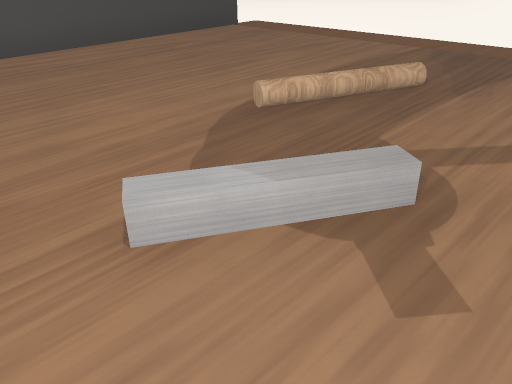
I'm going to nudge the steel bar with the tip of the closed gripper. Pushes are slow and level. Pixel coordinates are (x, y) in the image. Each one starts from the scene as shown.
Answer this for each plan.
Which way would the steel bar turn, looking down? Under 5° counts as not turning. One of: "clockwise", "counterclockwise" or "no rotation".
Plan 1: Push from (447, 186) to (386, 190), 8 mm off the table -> no rotation
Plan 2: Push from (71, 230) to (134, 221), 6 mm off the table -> no rotation
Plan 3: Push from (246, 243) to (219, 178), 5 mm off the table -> clockwise
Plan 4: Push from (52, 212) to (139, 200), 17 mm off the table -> no rotation
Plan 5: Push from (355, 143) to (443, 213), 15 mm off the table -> clockwise
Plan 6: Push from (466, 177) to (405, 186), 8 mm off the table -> no rotation
